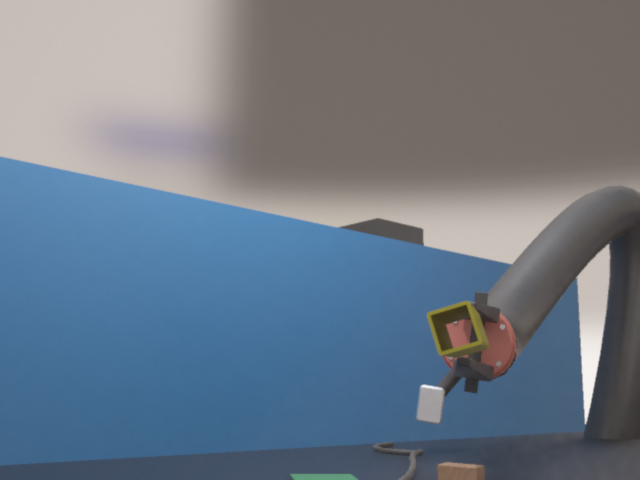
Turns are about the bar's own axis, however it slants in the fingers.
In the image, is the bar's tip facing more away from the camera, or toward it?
Toward
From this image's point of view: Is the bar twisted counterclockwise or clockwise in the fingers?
Counterclockwise
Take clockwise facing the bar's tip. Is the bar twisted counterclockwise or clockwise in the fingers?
Counterclockwise
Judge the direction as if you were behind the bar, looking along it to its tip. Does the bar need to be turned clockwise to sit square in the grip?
No
